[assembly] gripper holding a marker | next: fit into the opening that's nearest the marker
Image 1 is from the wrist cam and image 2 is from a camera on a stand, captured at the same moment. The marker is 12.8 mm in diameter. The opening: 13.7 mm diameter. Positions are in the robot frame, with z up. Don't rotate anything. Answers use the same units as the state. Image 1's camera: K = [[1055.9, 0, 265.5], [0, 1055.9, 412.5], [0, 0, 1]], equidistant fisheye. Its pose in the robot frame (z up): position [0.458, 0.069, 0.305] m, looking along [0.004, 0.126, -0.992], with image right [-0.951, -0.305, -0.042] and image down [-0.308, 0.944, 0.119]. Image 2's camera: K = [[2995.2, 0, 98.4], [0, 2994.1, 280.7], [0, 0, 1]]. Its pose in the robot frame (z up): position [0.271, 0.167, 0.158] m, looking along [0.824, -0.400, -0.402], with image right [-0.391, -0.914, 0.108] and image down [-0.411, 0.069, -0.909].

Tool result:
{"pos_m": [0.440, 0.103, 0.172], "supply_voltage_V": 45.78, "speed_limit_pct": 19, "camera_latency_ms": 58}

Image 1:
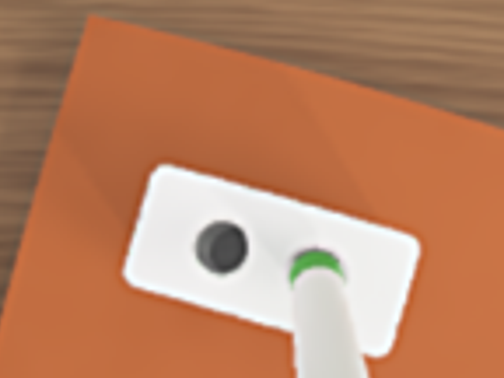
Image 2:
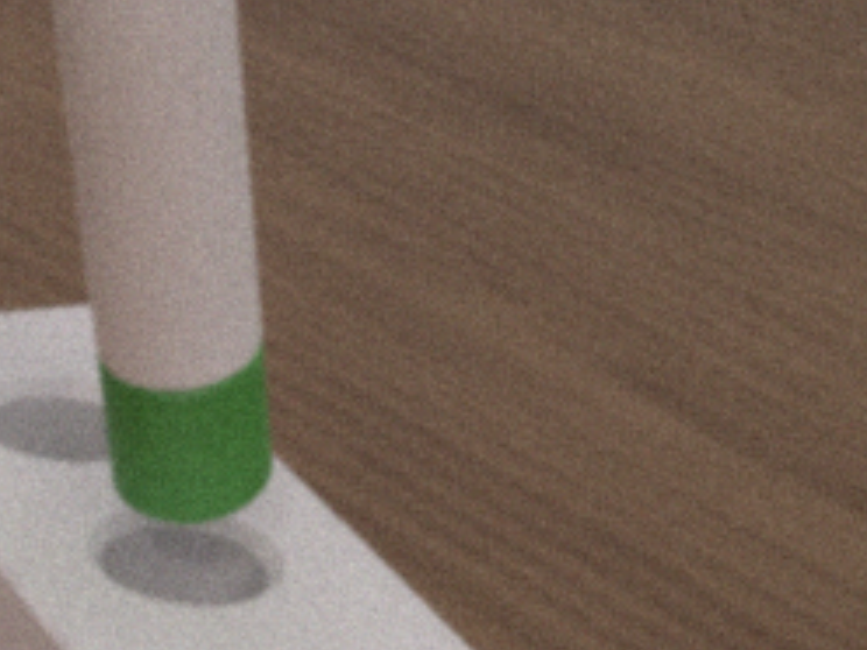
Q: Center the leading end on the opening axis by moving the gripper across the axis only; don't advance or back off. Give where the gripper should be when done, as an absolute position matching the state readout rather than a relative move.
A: [0.440, 0.103, 0.172]
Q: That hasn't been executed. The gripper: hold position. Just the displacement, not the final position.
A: [0.000, 0.000, 0.000]
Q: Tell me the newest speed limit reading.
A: 19%
